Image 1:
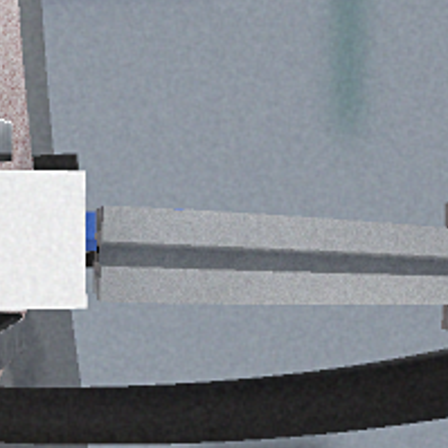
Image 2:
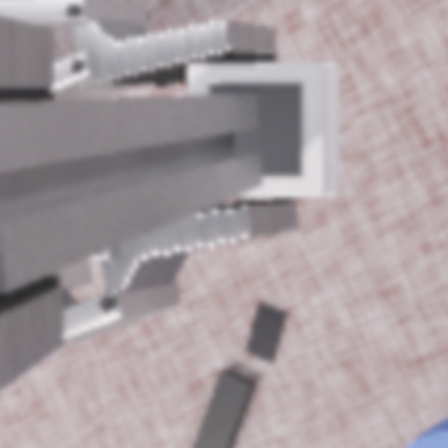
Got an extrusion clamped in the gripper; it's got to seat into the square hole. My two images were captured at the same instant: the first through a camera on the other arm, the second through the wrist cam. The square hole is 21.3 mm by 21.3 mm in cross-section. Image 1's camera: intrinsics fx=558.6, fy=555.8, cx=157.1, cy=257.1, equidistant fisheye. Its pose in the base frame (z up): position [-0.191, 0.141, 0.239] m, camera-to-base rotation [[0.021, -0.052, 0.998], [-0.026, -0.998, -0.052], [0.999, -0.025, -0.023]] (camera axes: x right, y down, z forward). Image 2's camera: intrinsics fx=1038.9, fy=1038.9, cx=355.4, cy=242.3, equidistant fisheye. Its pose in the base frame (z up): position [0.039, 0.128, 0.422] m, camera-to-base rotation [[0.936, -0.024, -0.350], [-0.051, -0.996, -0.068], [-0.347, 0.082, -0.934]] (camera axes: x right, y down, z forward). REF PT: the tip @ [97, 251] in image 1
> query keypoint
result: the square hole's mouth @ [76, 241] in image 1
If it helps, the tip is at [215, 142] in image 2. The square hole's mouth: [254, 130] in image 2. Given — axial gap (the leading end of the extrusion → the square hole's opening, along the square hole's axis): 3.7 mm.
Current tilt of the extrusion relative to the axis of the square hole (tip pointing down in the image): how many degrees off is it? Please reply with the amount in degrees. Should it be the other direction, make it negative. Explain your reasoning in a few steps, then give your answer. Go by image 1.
Tip at [97, 251]
50 mm back along its center line: [303, 259]
If it were straight, that would be at [295, 250]
The difference has a component of 8.4 px down in the image
At about 4.0 px/mm, that's 8.4 / 4.0 = 2.1 mm
Its tail end leans asin(2.1 / 50) = 2° that way, so its tip points up in the image
Final answer: -2

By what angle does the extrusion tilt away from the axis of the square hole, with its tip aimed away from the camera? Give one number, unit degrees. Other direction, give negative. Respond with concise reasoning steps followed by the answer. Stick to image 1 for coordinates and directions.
Tip at [97, 251]
50 mm back along its center line: [303, 259]
If it were straight, that would be at [295, 250]
The difference has a component of 8.3 px towards the camera
At about 2.0 px/mm, that's 8.3 / 2.0 = 4.2 mm
Its tail end leans asin(4.2 / 50) = 5° that way, so its tip points away from the camera
Final answer: +5

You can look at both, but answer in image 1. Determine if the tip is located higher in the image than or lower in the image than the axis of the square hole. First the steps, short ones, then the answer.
Tip at [97, 251], square hole at [76, 241]
Gap along the axis ≈ 3.7 mm
Pushed straight in, it lands at [81, 252]
Its miss has a component of 10.3 px down in the image
Scale that way ≈ 4.33 px/mm
Offset = 10.3 / 4.33 = 2.4 mm
Final answer: Lower

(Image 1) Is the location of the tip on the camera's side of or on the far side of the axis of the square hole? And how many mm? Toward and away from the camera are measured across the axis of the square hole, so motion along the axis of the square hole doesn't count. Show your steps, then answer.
Tip at [97, 251], square hole at [76, 241]
Gap along the axis ≈ 3.7 mm
Pushed straight in, it lands at [81, 252]
Its miss has a component of 4.7 px towards the camera
Scale that way ≈ 0.57 px/mm
Offset = 4.7 / 0.57 = 8.2 mm
Final answer: 8.2 mm to the camera's side
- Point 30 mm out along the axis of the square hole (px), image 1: [196, 241]
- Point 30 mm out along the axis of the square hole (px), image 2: [230, 129]
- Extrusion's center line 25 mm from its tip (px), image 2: [180, 149]
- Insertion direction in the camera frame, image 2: [0.06, -0.10, 0.99]
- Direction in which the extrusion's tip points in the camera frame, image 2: [0.14, -0.15, 0.98]
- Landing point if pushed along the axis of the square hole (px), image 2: [218, 142]

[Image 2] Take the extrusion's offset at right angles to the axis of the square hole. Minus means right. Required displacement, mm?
-8.1 mm
